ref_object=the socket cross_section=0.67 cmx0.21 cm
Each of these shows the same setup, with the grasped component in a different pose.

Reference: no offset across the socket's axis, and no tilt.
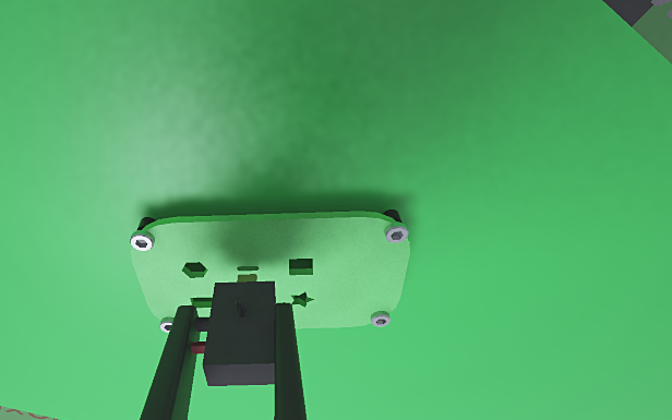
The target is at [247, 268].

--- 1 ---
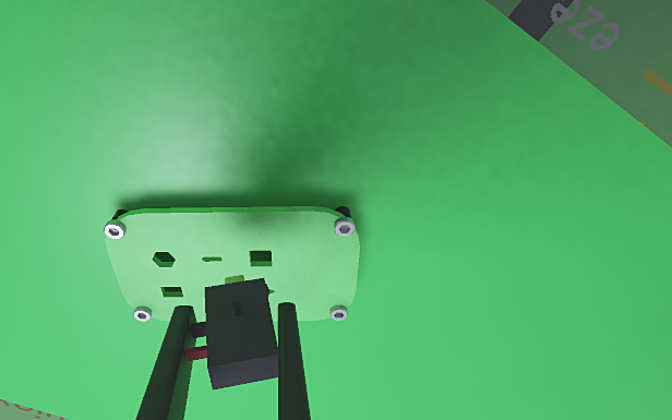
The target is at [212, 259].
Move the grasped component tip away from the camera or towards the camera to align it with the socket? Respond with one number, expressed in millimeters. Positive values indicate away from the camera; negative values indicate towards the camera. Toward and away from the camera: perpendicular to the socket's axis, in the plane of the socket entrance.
6.6
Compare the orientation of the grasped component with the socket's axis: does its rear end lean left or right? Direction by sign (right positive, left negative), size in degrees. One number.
11
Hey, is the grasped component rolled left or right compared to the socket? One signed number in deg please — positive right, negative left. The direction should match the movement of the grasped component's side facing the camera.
0
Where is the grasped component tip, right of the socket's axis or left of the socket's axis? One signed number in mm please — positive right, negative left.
7.8
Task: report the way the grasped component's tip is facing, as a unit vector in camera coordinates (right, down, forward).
[-0.18, -0.55, 0.82]

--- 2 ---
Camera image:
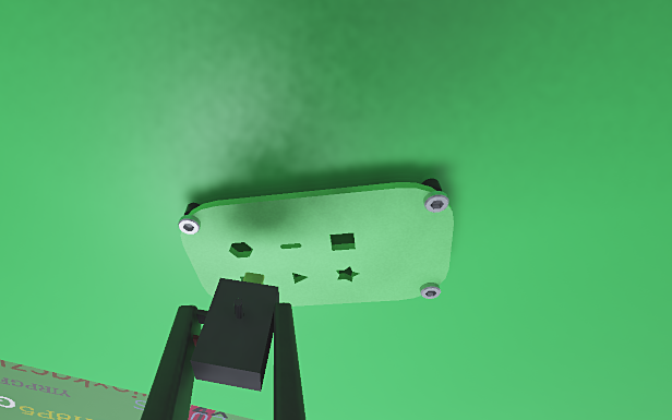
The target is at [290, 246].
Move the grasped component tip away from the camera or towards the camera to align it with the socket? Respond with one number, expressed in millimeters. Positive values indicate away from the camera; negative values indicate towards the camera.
-2.2
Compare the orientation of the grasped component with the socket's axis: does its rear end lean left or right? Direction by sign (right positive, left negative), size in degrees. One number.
-7
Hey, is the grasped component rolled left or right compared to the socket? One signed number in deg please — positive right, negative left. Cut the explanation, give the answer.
11
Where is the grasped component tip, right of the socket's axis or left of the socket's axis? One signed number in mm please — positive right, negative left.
-9.9
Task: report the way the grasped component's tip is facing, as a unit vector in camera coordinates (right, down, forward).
[0.18, -0.63, 0.76]

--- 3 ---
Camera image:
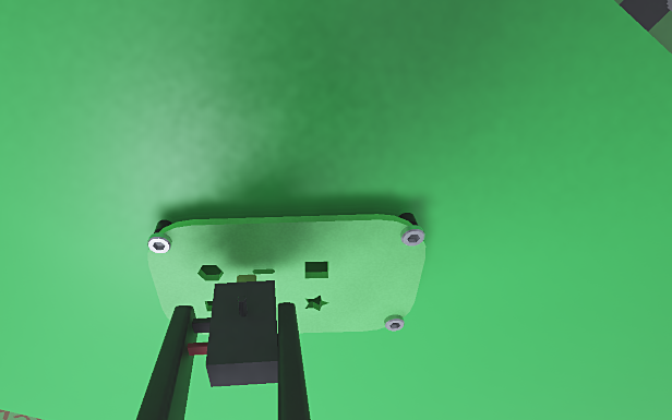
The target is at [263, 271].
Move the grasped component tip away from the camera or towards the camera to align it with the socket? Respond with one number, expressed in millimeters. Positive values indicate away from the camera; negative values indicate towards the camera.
0.3
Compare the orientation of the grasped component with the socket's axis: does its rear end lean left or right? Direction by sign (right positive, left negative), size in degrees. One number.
2
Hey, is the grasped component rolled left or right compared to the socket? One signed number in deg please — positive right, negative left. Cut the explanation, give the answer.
0
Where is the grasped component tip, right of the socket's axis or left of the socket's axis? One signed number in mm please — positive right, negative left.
-4.9
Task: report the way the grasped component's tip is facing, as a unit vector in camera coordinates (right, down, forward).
[-0.04, -0.58, 0.82]
